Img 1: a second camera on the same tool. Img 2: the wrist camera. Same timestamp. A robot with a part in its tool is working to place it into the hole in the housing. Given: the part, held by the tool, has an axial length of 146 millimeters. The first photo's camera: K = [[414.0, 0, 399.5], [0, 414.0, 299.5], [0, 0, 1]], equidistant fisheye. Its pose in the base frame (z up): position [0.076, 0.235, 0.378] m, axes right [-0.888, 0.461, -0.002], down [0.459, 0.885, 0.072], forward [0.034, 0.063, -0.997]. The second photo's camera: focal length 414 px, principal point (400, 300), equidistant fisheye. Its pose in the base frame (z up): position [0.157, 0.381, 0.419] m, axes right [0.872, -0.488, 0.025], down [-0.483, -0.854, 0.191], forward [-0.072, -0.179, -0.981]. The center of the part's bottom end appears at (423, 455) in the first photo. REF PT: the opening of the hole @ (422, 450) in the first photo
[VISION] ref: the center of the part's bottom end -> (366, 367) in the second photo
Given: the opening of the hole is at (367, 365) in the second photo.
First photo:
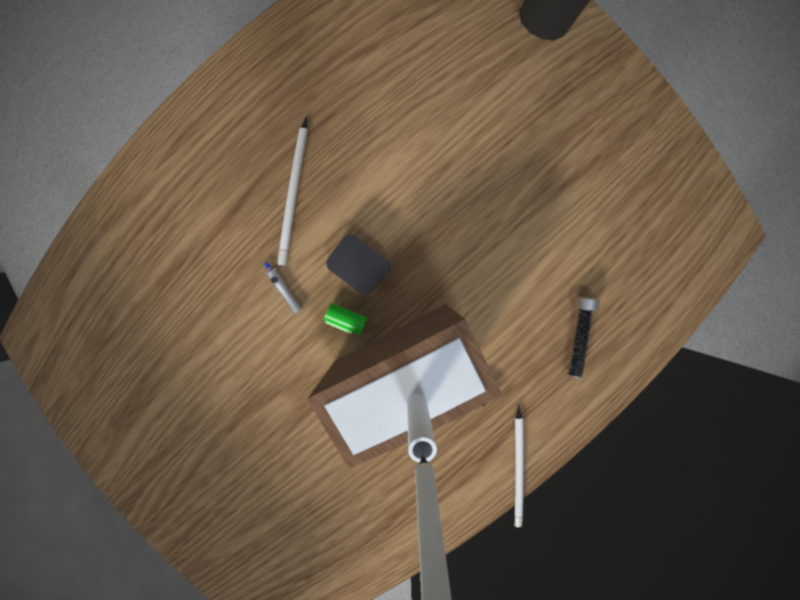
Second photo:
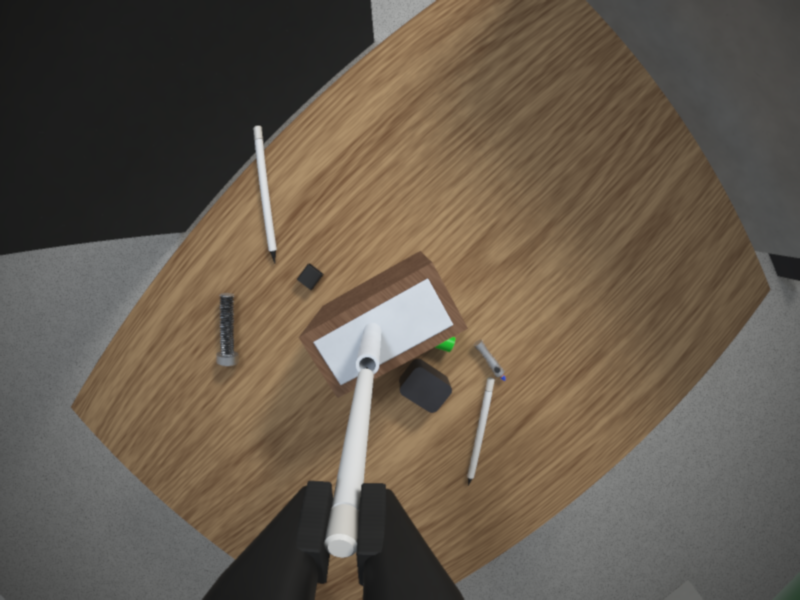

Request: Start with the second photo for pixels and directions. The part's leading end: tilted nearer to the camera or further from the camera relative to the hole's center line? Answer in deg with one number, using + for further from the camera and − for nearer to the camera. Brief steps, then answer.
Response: If it were straight, the part would be seen about 21° from end-on
It's seen about 18° from end-on
Its tail end leans 21 - 18 = 3° nearer to the camera, so its leading end points further from the camera
=> 3

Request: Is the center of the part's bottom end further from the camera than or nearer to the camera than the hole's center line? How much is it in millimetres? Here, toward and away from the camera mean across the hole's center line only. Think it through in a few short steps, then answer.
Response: The second photo: leading end at (366, 367), hole at (367, 365)
The first photo: leading end at (423, 455), hole at (422, 450)
Let g be the gap along the axis, d the offset away from the second photo's camera, and s the offset to the right in the second photo
s ≈ 0.0 mm
In the second photo it looks 1.5 mm out along the axis: 0.35 g + 0.94 d = 1.5
In the first photo it looks 2.6 mm out along the axis: 0.42 g - 0.86 d - 0.28 s = 2.6
Solving: g = 5.4 mm, d = -0.4 mm
=> 0.4 mm nearer
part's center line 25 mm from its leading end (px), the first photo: (425, 483)
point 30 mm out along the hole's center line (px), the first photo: (426, 479)
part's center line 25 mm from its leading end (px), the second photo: (364, 382)
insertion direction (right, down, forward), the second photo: [-0.03, -0.19, 0.98]
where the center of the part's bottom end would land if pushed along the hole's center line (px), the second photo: (367, 364)
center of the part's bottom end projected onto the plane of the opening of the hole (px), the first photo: (422, 450)
